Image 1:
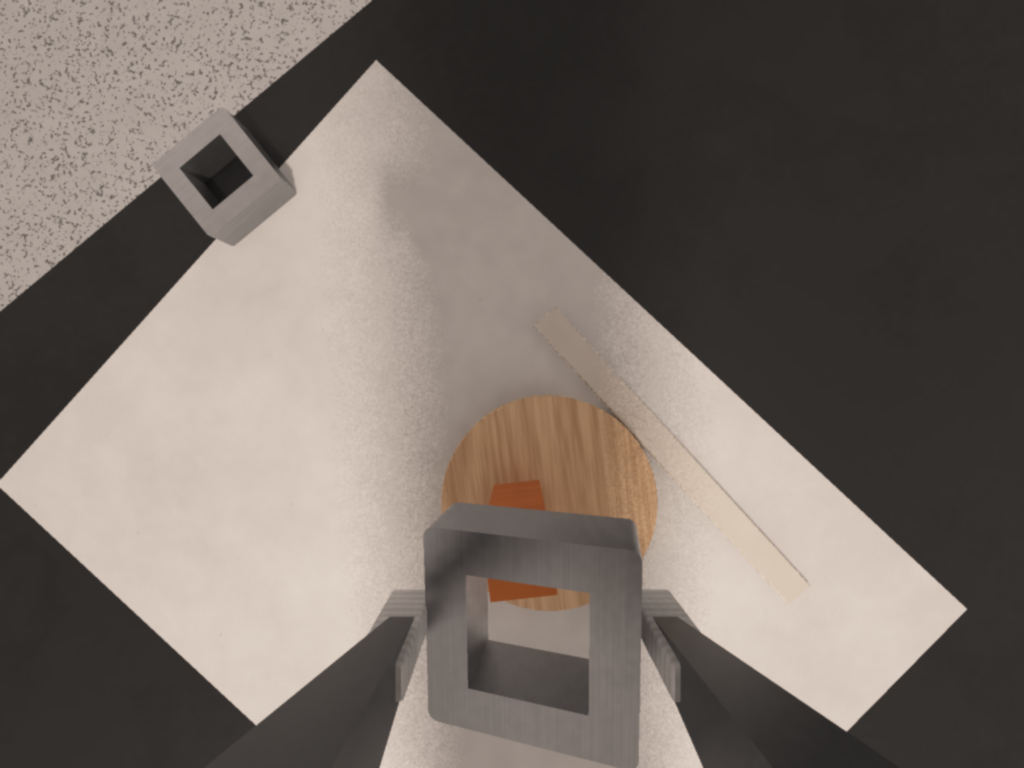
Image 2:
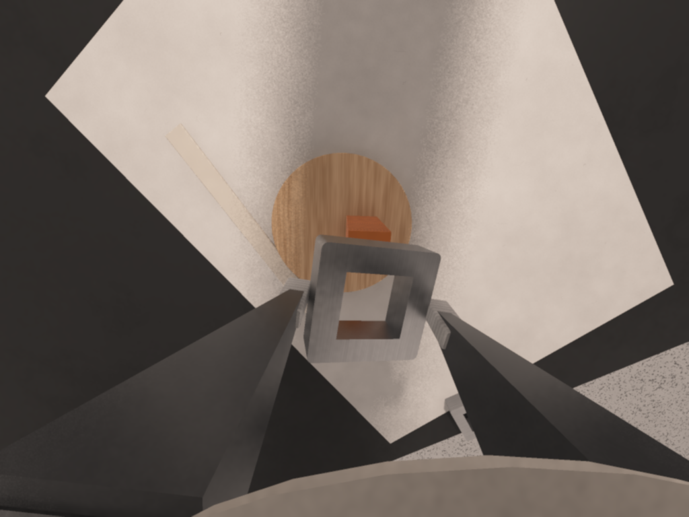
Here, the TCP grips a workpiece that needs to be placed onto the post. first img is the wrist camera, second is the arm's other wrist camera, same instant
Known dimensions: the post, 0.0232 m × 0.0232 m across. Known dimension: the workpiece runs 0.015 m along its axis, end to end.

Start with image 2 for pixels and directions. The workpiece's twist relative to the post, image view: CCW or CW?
CW
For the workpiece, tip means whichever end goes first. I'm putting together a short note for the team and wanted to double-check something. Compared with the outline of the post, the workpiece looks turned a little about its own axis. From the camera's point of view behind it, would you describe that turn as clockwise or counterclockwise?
Clockwise
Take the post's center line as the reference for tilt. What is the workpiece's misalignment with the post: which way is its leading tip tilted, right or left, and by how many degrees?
Left, 13.8 degrees
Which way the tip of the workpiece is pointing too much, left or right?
It points too much to the left.
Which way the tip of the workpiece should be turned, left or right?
It should be turned to the right.
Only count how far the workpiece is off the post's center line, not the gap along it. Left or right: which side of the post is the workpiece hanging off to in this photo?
left
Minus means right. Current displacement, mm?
7.6 mm
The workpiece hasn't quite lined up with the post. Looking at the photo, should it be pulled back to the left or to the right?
It should be pulled back to the right.
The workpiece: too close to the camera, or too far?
Too far
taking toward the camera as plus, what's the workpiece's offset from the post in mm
-6.4 mm
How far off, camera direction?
6.4 mm too far from the camera.
